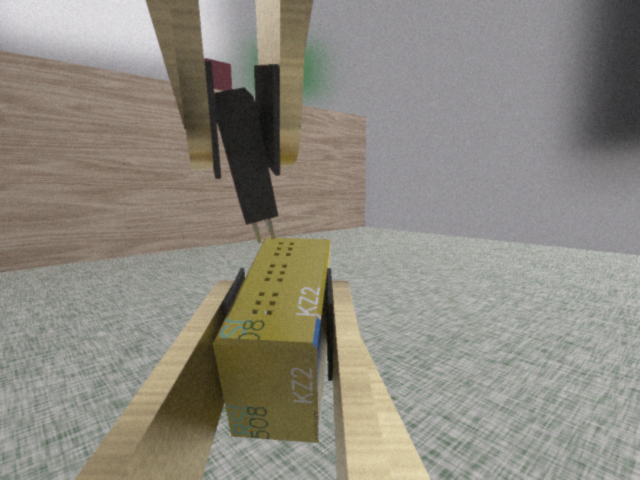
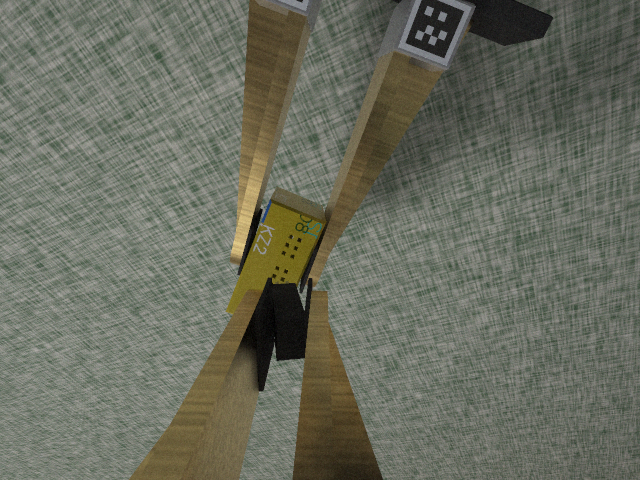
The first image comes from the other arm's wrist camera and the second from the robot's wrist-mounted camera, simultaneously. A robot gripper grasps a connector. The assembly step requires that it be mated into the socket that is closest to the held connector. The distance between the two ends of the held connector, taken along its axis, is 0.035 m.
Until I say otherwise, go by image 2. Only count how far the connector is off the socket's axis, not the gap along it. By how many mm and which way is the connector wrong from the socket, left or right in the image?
2.2 mm right

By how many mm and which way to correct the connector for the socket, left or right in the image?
2.2 mm left

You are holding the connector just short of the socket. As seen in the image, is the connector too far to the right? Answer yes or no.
Yes

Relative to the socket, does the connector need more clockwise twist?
Yes.

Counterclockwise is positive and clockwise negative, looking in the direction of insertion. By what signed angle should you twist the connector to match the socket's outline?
-23°

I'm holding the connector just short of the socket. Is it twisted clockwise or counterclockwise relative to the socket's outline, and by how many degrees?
Counterclockwise, 23 degrees.

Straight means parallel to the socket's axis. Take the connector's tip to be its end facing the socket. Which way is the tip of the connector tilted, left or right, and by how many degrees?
Left, 7 degrees

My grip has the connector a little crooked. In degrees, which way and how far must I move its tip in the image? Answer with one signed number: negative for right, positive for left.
-7°

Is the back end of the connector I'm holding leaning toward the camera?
Yes.

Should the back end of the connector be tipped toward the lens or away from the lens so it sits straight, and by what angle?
Away from the lens, 5°

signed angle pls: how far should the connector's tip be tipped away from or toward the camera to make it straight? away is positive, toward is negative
-5°
